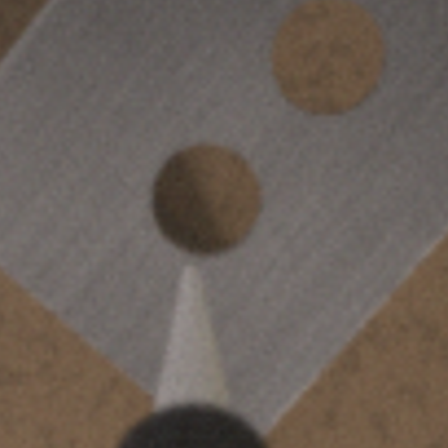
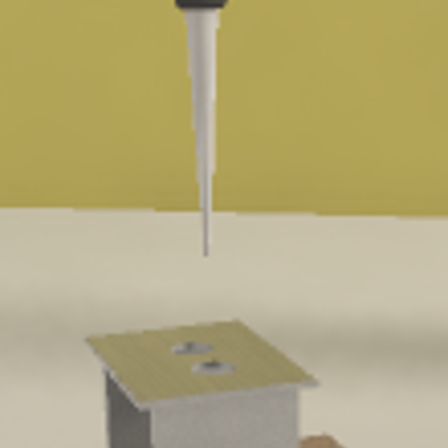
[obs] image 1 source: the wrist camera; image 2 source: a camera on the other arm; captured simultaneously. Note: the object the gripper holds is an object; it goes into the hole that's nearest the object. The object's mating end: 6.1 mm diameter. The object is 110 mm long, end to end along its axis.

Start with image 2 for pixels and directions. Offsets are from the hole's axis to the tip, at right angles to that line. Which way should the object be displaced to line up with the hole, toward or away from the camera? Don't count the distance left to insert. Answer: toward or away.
away
